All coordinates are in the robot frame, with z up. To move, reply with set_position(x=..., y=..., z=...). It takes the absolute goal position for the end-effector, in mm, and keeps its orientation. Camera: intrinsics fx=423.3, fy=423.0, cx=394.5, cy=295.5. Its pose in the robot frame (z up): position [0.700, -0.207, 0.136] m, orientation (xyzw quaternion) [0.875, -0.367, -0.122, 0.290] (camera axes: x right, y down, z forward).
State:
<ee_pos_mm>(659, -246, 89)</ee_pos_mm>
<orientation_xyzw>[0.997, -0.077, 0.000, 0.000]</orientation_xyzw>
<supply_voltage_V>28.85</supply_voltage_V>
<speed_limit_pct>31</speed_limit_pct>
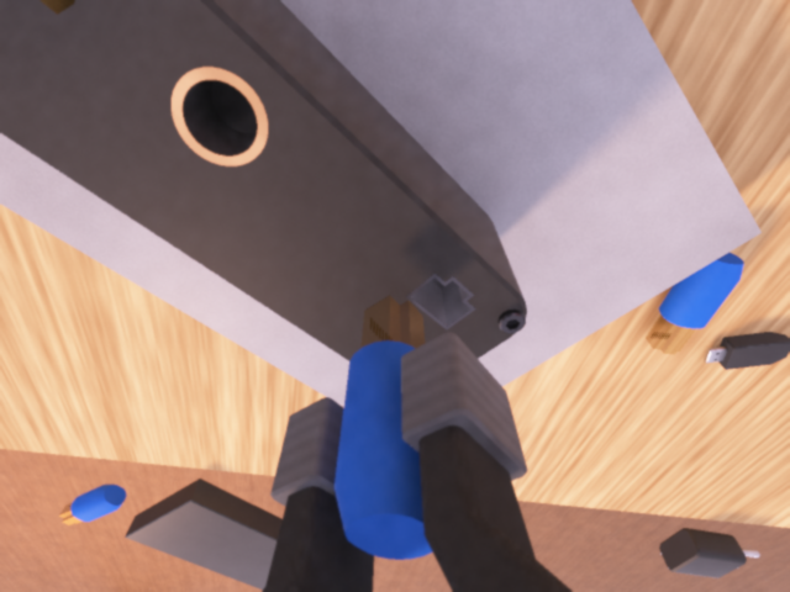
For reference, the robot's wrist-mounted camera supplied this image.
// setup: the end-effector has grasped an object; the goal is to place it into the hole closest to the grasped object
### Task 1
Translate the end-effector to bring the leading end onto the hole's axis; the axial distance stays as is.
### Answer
set_position(x=666, y=-254, z=89)
